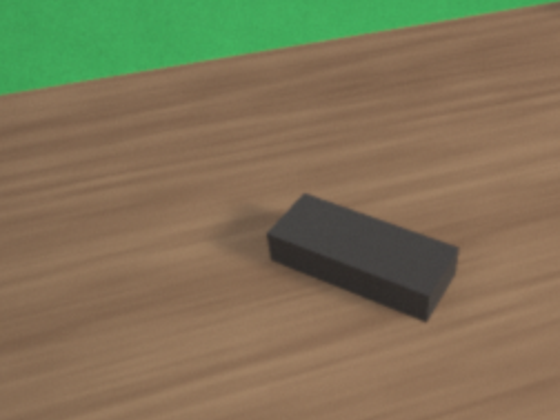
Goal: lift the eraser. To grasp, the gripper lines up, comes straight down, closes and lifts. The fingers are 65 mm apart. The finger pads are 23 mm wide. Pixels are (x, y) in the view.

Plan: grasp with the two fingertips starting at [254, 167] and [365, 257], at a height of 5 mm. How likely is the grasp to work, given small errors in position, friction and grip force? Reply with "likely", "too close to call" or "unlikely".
unlikely
